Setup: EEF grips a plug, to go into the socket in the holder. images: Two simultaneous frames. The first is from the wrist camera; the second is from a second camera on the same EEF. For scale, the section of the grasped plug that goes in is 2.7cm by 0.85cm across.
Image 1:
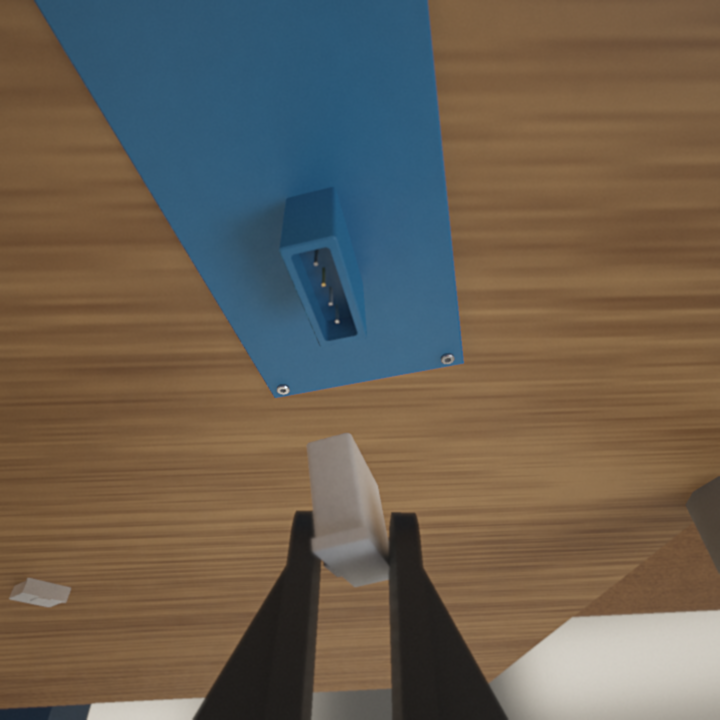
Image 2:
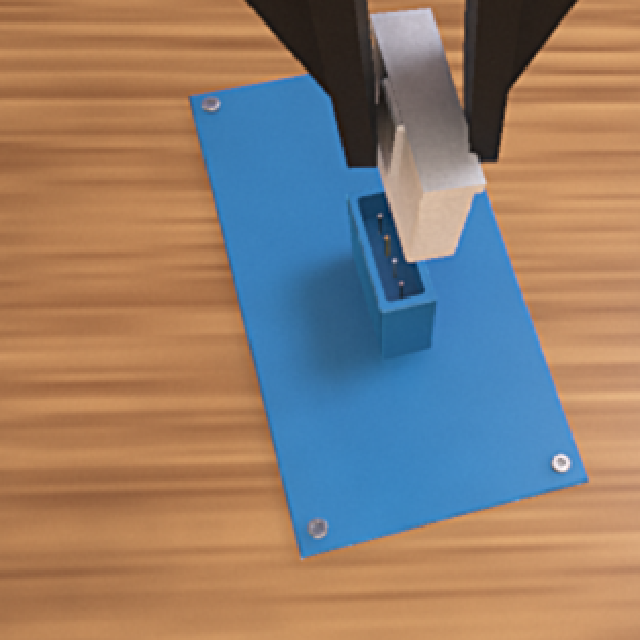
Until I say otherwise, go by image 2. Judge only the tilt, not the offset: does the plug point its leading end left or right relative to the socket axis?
Left
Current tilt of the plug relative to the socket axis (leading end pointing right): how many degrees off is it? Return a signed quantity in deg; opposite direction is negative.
-7
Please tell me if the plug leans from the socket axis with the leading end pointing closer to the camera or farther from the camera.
Farther
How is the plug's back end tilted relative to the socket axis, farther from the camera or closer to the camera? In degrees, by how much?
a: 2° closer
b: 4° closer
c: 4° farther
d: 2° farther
b
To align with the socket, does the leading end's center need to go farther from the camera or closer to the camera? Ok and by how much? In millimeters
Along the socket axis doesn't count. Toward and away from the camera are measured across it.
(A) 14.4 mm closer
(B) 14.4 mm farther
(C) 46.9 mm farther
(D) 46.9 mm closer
B
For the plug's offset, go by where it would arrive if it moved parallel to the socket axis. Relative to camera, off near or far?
Near
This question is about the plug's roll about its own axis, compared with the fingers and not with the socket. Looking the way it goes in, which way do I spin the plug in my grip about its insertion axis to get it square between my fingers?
Clockwise
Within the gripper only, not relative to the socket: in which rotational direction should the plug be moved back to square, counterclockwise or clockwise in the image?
Clockwise
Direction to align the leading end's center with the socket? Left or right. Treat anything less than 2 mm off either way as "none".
Left
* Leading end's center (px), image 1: x=345, y=466
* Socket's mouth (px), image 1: x=327, y=298
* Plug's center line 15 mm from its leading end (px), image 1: x=356, y=540
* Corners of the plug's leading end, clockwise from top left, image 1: x=305, y=442, x=349, y=431, x=378, y=485, x=342, y=494
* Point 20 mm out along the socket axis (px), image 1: x=326, y=360
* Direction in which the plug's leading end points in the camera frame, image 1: [-0.16, -0.77, 0.62]
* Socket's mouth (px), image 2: x=390, y=244
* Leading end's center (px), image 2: x=409, y=186
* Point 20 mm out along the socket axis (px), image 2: x=388, y=181
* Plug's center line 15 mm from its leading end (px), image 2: x=422, y=121
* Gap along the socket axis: 36.3 mm
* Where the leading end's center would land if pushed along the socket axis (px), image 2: x=407, y=303
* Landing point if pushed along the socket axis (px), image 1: x=342, y=341
